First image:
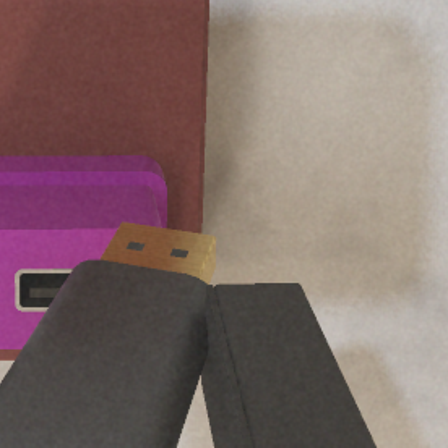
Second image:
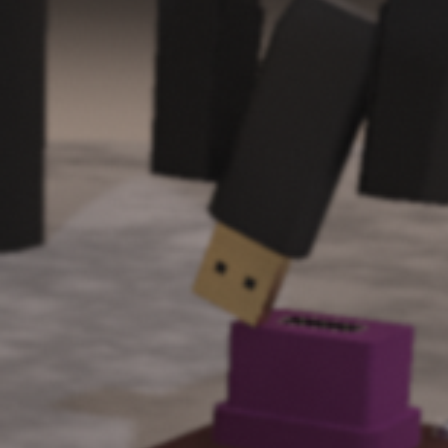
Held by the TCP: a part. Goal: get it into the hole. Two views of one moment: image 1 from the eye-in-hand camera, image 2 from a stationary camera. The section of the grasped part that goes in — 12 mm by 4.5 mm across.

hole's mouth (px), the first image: [67, 289]
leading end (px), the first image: [168, 244]
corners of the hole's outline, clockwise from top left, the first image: [19, 273], [115, 272], [115, 306], [19, 307]
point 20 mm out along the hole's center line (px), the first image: [72, 388]
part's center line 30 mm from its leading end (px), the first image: [97, 391]
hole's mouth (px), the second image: [322, 324]
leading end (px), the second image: [228, 307]
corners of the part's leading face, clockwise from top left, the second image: [189, 291], [203, 288], [267, 323], [254, 327]
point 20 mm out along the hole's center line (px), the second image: [330, 190]
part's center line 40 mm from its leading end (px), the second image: [326, 55]
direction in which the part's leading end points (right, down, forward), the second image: [-0.34, 0.81, 0.47]
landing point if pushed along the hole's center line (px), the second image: [228, 321]
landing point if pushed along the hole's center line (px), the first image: [166, 236]
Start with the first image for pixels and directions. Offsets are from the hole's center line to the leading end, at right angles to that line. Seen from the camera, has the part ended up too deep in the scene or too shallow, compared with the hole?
Too shallow
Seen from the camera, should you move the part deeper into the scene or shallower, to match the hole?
Deeper
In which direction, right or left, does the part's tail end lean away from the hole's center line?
left
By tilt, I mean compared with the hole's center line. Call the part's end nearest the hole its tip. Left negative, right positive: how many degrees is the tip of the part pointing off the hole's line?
20°
